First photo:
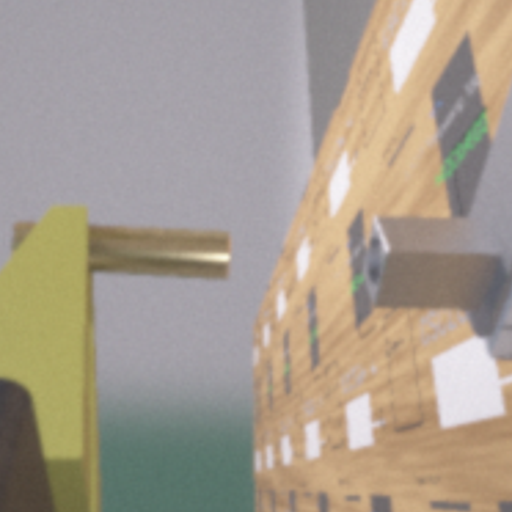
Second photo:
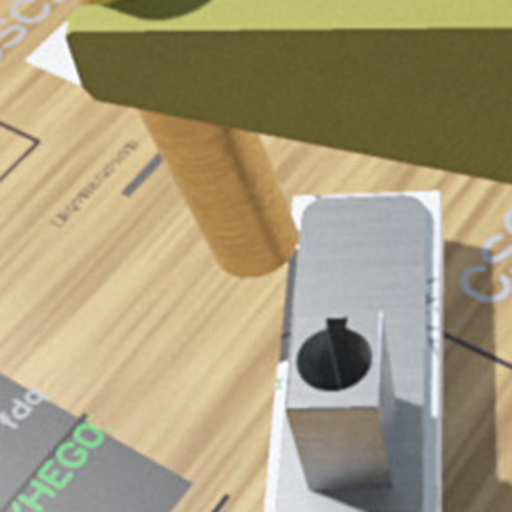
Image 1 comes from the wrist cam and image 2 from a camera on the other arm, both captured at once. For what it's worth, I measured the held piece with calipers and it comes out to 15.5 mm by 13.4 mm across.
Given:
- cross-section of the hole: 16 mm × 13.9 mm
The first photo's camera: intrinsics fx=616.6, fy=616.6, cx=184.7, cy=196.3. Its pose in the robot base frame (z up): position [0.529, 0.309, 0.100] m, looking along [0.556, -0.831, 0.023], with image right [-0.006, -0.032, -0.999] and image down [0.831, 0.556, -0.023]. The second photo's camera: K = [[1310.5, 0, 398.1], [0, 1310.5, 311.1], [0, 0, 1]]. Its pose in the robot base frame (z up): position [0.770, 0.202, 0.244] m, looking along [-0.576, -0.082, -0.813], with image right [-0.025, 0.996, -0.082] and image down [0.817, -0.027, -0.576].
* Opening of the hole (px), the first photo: [373, 261]
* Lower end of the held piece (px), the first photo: [229, 257]
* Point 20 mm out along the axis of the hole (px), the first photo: [303, 259]
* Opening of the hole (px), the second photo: [334, 359]
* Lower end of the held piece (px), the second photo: [256, 241]
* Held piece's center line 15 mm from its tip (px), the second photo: [227, 180]
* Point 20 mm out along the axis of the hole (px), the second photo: [319, 293]
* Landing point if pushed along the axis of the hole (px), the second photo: [295, 385]
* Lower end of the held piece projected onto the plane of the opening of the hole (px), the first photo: [365, 261]
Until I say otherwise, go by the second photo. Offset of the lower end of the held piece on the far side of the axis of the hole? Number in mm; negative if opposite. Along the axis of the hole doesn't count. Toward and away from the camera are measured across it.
-3.5
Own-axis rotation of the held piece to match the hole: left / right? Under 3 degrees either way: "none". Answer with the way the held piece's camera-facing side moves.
none
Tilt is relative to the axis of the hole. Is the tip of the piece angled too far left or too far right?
Too far right
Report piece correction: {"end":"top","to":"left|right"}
{"end":"top","to":"right"}
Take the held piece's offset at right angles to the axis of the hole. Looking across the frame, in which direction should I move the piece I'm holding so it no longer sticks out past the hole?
To the right.
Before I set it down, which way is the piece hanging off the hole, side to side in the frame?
Left
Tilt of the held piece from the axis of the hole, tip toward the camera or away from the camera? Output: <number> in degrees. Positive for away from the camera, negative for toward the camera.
1
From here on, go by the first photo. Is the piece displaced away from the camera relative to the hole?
Yes
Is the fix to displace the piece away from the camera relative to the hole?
No
